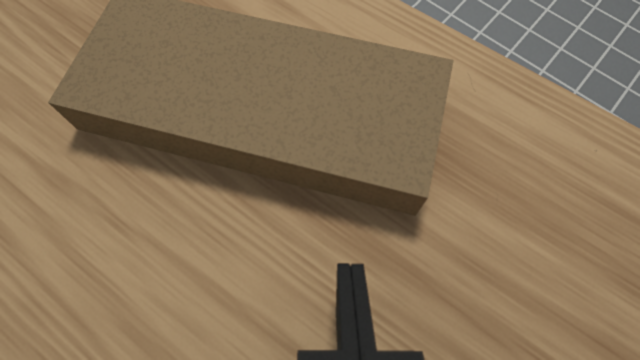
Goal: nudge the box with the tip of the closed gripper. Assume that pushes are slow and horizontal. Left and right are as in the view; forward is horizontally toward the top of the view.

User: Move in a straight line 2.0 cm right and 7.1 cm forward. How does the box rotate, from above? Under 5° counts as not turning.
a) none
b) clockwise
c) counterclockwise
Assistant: c
